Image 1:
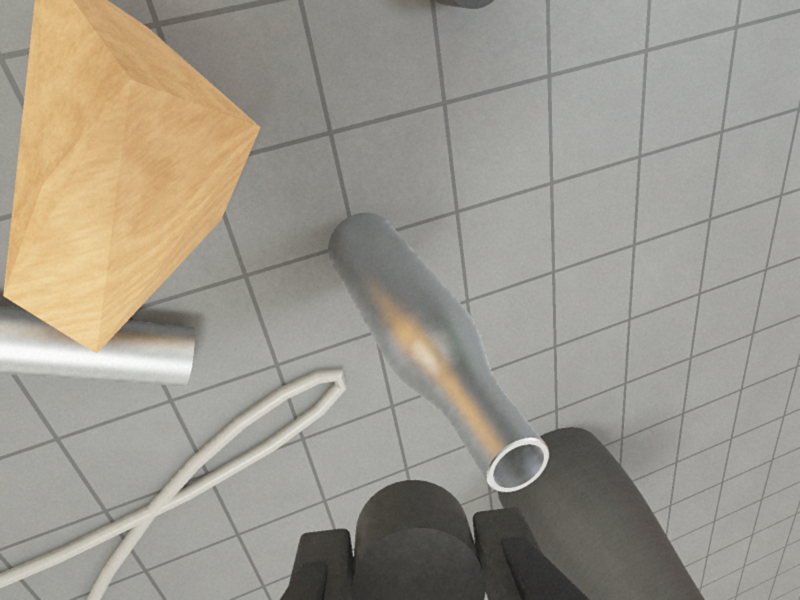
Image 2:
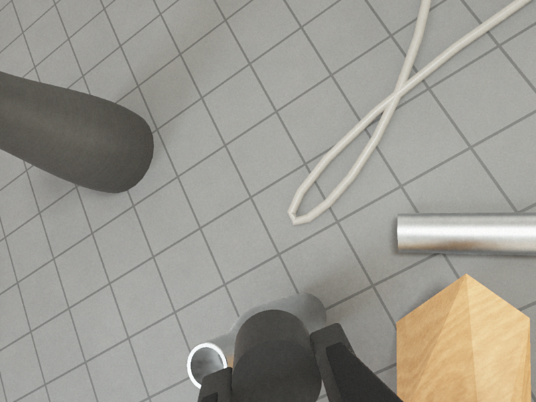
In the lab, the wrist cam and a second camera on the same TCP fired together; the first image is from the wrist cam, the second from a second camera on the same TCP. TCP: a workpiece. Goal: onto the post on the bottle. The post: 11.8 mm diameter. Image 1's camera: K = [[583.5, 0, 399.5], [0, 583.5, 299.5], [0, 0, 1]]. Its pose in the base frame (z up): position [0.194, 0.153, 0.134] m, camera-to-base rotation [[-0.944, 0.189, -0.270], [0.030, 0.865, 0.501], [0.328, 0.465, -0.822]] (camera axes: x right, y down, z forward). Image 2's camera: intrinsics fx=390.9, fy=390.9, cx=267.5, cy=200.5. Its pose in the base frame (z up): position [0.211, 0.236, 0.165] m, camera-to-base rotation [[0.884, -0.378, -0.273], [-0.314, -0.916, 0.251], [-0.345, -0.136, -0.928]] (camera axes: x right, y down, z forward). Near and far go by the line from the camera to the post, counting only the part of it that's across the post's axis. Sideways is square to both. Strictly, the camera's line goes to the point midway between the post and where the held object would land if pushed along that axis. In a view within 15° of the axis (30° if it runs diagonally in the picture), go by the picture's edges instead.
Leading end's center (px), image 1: (412, 532)
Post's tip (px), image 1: (518, 466)
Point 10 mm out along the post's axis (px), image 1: (551, 511)
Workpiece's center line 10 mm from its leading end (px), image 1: (416, 571)
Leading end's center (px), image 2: (273, 345)
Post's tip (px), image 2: (206, 366)
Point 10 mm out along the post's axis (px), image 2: (185, 378)
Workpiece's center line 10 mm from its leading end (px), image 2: (275, 370)
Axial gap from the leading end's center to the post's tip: 6 mm
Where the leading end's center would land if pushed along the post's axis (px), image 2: (280, 340)
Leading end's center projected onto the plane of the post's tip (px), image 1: (400, 504)

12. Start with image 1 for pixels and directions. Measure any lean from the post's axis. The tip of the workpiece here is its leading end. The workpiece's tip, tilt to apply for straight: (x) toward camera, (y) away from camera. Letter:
x

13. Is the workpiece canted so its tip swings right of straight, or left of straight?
Right

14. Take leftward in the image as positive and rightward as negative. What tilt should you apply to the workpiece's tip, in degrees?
6°
